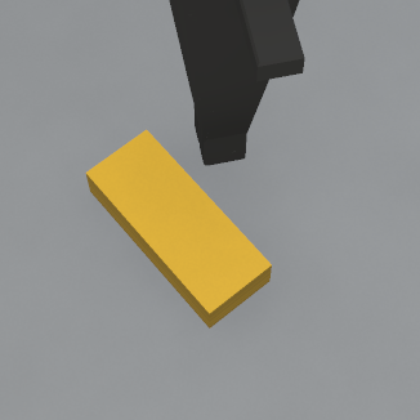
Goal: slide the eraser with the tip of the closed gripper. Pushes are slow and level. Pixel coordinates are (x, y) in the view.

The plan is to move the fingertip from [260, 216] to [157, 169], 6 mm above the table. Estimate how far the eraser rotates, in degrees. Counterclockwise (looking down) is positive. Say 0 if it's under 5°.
9
